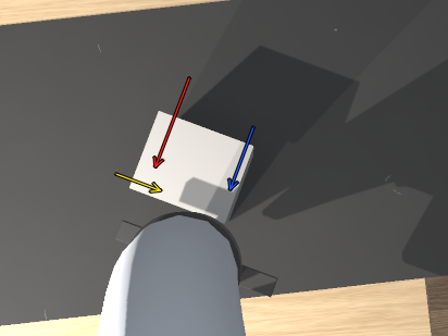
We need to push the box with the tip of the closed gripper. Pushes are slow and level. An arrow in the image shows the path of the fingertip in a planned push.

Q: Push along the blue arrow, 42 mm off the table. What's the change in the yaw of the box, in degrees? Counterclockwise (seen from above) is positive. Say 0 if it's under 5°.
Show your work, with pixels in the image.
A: The push goes from (253, 127) to (230, 189).
In the image, it goes mostly down.
The center of mass is at (196, 170).
The push's line passes right of the center of mass.
Pushing down, right of the center of mass, turns it clockwise.
Answer: -29
